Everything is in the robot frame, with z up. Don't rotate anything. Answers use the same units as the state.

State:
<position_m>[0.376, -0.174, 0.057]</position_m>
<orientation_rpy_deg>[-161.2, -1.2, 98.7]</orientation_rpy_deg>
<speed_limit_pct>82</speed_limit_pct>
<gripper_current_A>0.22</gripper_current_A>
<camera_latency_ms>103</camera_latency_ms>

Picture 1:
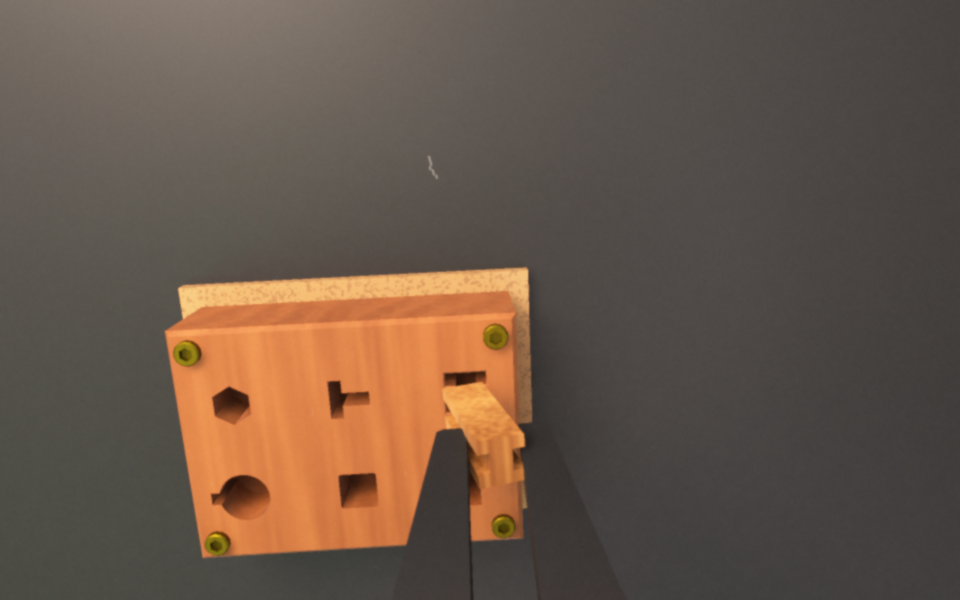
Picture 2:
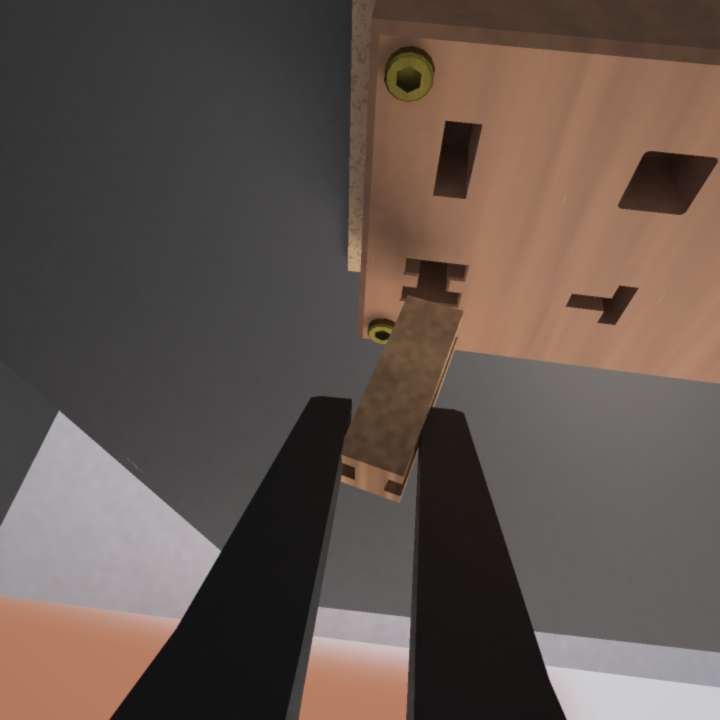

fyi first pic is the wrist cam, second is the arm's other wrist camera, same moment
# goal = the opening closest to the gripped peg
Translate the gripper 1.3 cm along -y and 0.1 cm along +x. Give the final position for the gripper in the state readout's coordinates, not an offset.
[0.377, -0.187, 0.057]
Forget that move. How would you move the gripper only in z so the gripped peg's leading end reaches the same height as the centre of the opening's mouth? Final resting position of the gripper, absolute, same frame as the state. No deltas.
[0.376, -0.174, 0.048]
